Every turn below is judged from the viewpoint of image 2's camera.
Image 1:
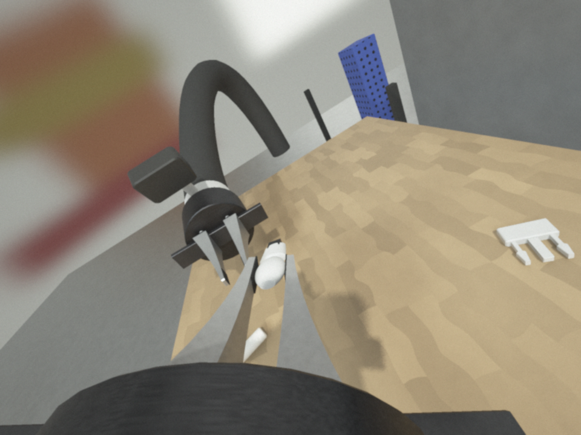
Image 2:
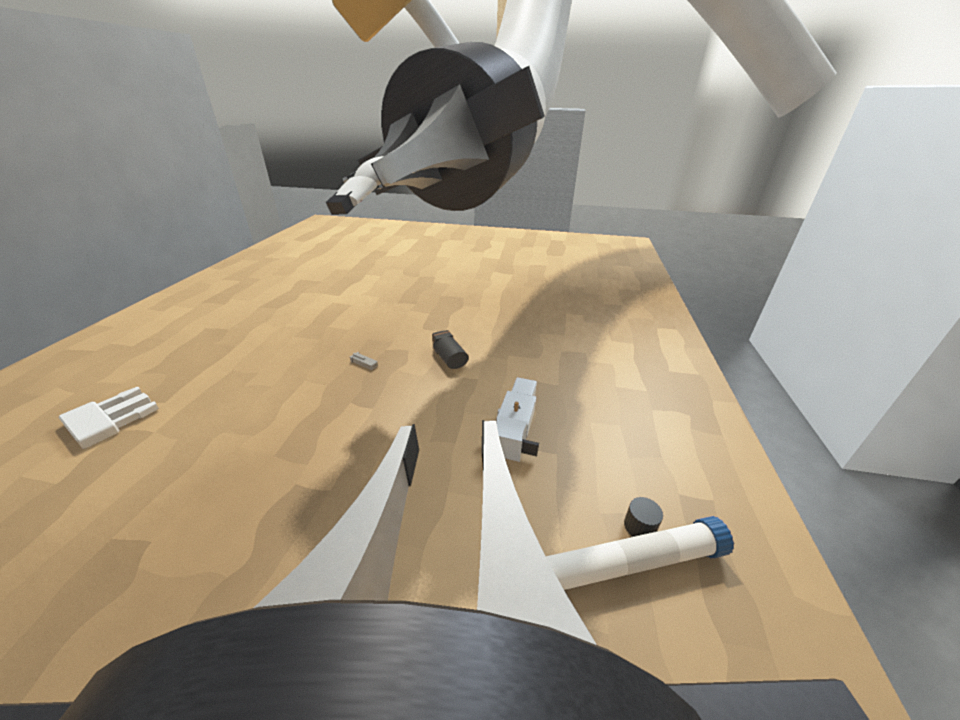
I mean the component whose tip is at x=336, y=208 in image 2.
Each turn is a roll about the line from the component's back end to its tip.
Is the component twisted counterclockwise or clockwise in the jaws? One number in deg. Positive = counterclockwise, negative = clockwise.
-17.6
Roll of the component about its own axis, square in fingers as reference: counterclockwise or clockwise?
clockwise
